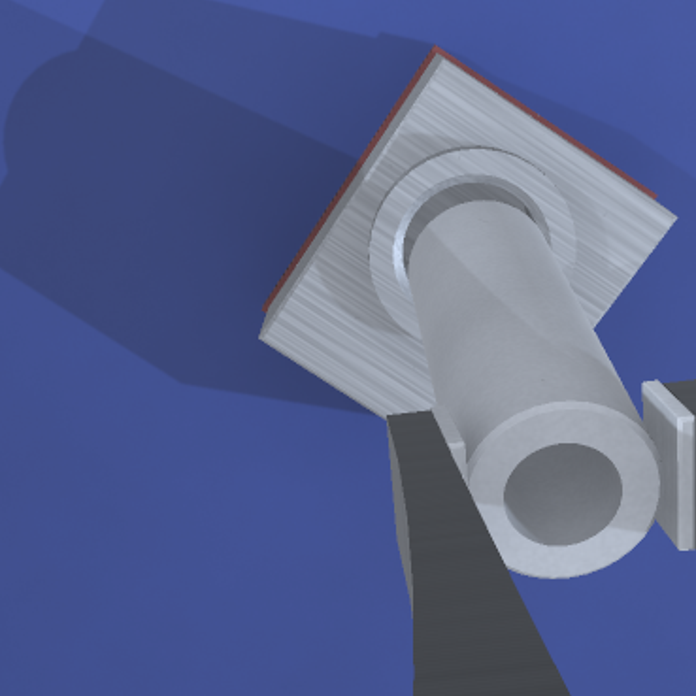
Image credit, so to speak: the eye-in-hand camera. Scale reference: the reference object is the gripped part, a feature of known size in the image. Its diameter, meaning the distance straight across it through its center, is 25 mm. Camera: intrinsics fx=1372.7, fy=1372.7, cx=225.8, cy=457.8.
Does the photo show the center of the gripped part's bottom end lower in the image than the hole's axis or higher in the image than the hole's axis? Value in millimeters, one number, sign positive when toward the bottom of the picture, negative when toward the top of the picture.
-0.5

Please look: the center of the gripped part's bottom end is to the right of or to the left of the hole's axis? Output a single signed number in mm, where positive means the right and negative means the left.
-0.1

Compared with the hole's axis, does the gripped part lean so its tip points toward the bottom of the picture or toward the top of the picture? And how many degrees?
up, 8°

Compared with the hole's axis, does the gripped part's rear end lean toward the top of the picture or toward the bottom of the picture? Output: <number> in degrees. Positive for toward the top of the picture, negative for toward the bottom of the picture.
-8

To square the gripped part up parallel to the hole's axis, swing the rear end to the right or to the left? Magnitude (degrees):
left, 3°
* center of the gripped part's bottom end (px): (478, 268)
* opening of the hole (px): (471, 253)
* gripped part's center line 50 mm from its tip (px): (520, 382)
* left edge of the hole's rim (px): (402, 251)
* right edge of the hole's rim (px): (541, 254)
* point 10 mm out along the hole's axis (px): (475, 263)
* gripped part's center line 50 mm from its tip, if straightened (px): (503, 335)
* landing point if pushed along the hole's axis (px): (471, 250)
